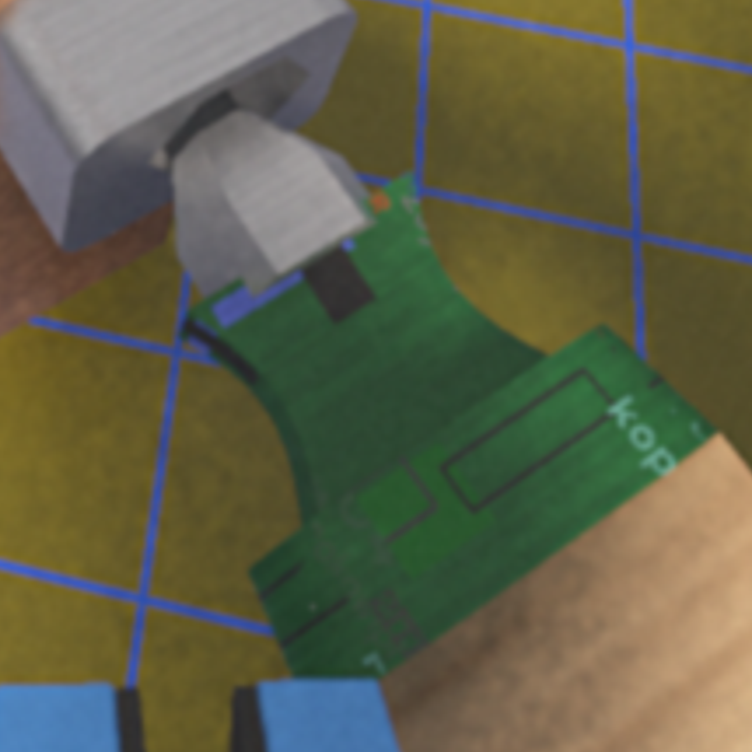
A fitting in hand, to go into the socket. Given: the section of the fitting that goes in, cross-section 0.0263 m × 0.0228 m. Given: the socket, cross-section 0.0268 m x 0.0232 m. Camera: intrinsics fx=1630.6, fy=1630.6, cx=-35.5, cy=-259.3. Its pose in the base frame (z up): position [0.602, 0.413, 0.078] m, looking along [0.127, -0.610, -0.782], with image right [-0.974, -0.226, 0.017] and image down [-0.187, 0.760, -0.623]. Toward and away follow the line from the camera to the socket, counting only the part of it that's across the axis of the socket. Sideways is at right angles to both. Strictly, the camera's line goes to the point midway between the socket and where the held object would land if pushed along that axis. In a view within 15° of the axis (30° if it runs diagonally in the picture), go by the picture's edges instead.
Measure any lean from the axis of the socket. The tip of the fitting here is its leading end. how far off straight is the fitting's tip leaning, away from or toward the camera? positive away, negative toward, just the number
-3°
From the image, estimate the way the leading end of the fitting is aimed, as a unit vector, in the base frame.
[0.68, -0.73, 0.05]
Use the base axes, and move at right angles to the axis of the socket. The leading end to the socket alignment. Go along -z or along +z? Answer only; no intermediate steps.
+z
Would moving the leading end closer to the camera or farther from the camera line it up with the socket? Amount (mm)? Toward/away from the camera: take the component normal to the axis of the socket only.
Closer, 1 mm
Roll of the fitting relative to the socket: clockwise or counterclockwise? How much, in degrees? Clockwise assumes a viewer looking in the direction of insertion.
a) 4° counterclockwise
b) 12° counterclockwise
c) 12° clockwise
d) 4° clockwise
a
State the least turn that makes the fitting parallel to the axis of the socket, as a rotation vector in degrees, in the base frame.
[2, 2, -1]
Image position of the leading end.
(213, 136)
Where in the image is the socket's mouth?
(231, 117)
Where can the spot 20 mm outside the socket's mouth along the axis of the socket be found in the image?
(322, 244)
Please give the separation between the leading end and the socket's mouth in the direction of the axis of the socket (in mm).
0 mm
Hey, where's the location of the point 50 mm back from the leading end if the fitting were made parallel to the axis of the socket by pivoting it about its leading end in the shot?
(455, 482)
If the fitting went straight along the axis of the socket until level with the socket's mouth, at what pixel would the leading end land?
(211, 134)
